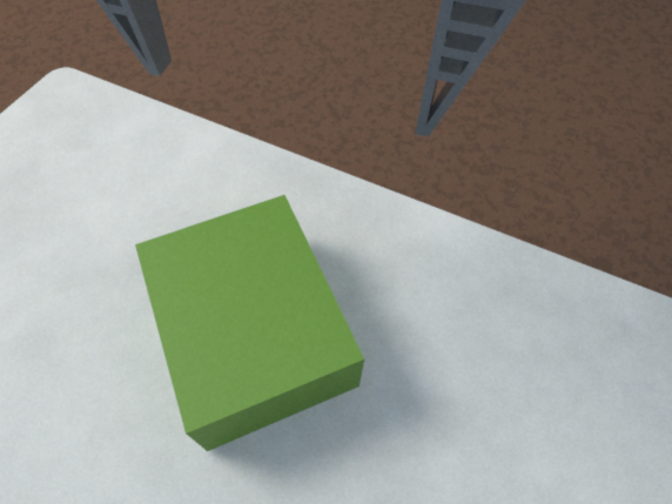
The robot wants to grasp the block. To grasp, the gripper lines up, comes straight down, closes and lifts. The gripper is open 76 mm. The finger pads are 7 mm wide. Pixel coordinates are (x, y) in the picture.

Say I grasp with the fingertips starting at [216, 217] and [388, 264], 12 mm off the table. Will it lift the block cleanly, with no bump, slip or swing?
No.
